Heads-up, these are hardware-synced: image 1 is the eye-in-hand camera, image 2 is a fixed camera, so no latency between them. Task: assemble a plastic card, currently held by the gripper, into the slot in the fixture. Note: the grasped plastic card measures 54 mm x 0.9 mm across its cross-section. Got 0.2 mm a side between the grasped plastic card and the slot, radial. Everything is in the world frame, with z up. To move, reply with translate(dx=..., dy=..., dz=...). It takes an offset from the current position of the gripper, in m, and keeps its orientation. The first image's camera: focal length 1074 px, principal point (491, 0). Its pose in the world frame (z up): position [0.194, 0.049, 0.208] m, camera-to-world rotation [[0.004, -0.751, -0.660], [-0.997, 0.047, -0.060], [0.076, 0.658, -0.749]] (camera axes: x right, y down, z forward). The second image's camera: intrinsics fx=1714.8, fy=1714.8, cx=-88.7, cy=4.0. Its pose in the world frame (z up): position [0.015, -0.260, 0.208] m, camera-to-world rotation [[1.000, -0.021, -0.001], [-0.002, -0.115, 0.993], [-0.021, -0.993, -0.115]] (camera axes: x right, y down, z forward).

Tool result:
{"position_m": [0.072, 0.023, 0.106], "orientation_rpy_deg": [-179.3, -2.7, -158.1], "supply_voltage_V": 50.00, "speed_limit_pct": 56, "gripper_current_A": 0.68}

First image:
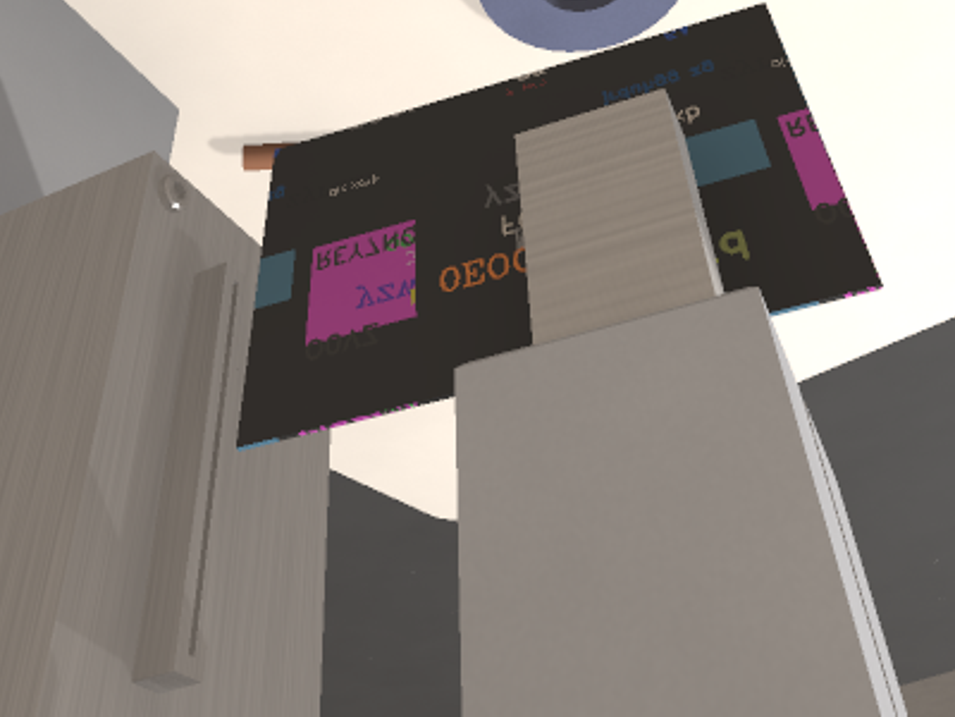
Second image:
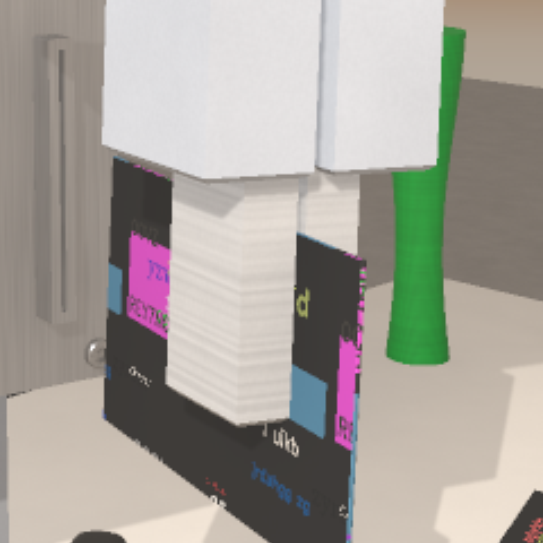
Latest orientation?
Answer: [-179.3, -2.7, -158.1]
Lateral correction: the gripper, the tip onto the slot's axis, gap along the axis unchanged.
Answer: translate(dx=-0.005, dy=-0.002, dz=0.021)
